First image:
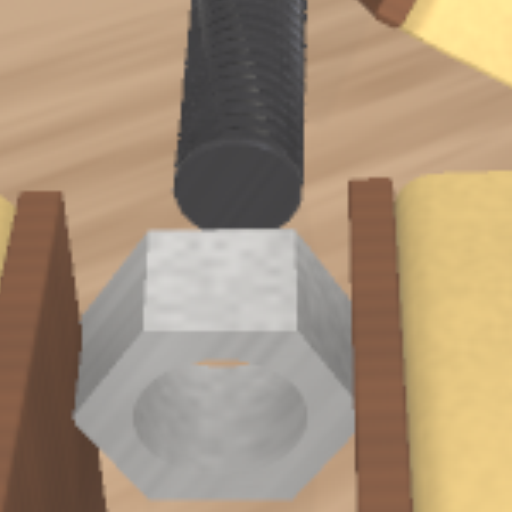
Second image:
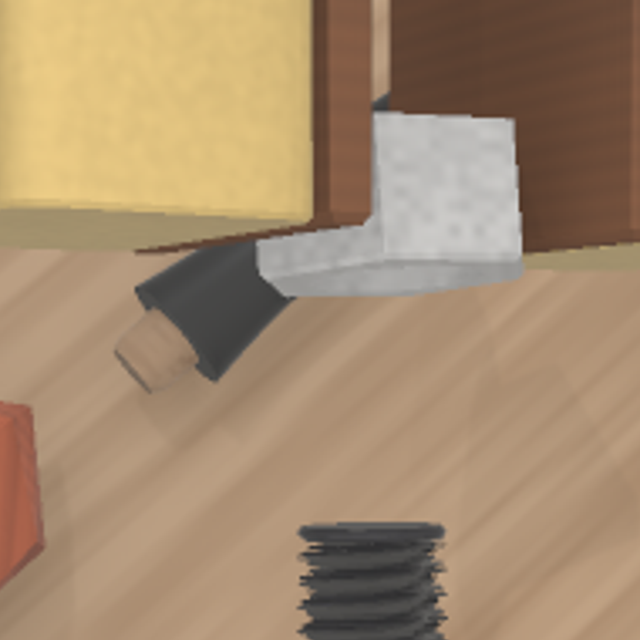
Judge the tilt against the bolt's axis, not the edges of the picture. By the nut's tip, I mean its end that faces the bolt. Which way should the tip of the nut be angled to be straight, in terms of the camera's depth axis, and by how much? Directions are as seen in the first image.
Away from the camera, 4°

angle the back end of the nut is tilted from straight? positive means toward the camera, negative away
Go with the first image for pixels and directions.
-4°

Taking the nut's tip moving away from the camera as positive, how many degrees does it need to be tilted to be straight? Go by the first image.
4°

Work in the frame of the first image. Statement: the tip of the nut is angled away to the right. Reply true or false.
false

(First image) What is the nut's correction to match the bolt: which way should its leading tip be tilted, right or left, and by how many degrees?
Right, 2 degrees

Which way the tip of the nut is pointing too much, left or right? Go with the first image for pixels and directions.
It points too much to the left.

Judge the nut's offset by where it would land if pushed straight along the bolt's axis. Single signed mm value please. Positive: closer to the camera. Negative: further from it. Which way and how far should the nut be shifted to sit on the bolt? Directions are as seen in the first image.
-3

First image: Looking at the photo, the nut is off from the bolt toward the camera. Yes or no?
Yes

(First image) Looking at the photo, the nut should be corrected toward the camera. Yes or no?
No
